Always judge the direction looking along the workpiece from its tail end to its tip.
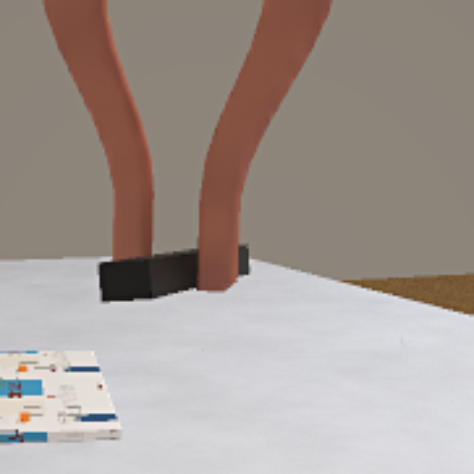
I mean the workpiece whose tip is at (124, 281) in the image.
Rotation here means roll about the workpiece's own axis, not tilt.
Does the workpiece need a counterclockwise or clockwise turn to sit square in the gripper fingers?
counterclockwise

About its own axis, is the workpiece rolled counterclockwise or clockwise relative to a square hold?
clockwise
